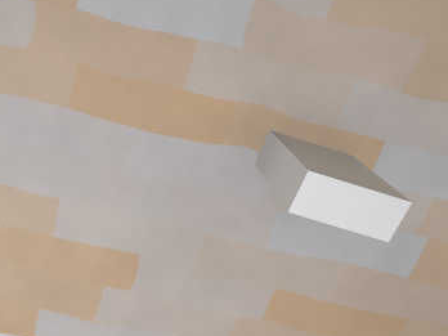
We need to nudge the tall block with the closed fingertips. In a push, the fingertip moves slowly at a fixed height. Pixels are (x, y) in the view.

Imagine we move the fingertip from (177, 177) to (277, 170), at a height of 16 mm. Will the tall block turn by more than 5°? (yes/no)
no
